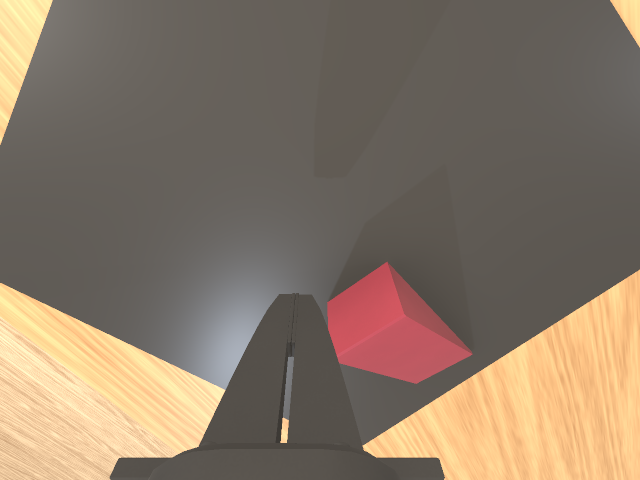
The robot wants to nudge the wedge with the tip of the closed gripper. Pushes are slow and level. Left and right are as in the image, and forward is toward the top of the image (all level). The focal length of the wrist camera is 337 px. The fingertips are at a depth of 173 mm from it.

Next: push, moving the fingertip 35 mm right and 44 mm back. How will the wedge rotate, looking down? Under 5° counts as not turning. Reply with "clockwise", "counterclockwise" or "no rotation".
counterclockwise

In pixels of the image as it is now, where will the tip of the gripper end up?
(359, 359)
